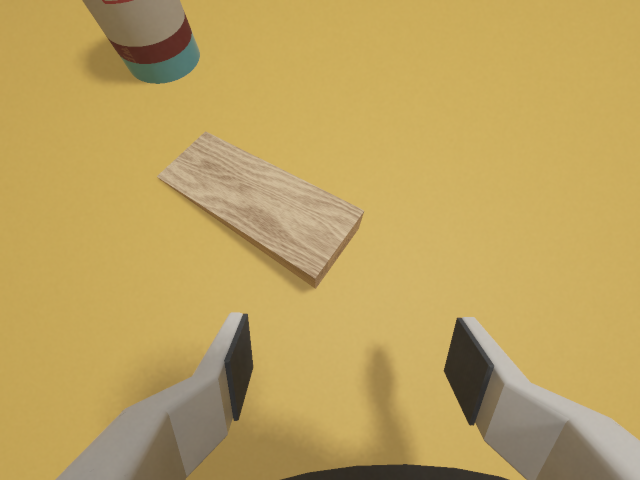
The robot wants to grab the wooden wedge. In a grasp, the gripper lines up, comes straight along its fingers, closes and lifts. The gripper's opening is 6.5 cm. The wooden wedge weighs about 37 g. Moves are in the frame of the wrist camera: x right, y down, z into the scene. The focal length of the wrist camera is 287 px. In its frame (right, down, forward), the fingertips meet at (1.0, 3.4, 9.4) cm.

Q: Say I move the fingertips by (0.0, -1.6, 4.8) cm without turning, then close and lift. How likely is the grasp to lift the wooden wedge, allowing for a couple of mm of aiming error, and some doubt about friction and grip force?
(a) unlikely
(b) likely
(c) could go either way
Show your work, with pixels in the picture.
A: Open fingertips: (274, 274) and (406, 277)
Their height above the table: 1.0 cm
Way in: clear.
The fingers overlap it by 1.1 cm from their tips.
They only catch its edge, so the first finger pushes it aside.
Answer: a

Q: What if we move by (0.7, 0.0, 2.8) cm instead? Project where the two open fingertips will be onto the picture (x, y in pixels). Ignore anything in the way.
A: (283, 317) and (436, 320)

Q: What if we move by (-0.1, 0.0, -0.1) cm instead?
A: (248, 342) and (448, 345)

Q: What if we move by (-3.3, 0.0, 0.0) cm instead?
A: (150, 341) and (348, 344)
